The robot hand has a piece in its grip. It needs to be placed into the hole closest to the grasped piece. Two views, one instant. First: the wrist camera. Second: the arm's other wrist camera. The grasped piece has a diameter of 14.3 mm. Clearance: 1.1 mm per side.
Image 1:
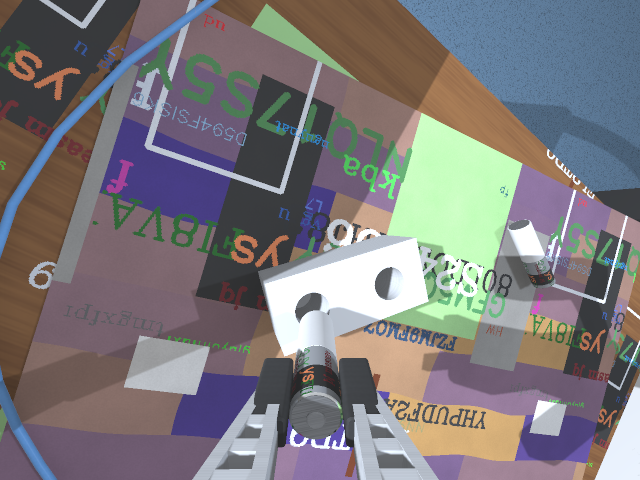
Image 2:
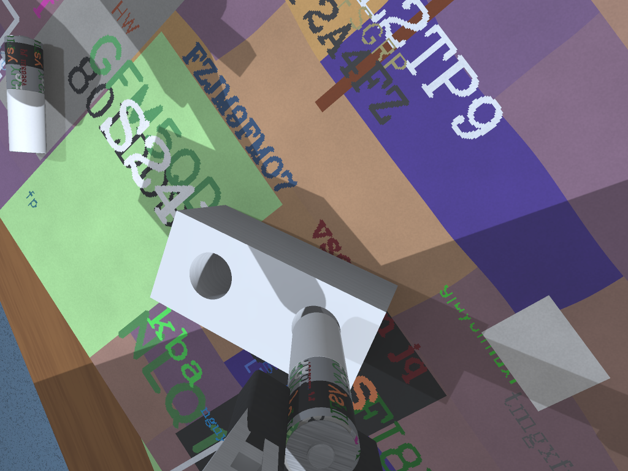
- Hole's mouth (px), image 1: (312, 310)
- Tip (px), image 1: (316, 325)
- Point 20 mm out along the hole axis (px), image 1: (326, 325)
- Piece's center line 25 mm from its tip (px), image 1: (316, 360)
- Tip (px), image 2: (316, 334)
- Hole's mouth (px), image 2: (315, 330)
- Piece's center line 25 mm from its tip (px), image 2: (318, 379)
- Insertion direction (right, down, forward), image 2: [0.30, -0.13, 0.95]
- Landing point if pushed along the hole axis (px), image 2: (324, 324)
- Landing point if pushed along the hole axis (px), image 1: (310, 318)
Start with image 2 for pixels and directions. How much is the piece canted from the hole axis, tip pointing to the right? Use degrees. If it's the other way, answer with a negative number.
-18
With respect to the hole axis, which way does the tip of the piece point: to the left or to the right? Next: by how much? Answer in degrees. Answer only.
18° left
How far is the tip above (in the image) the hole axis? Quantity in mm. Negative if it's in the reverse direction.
+2.4
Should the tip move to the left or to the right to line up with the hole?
Left
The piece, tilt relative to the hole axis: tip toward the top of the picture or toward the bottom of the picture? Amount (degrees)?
3° up
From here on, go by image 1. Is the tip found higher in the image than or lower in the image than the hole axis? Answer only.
Lower
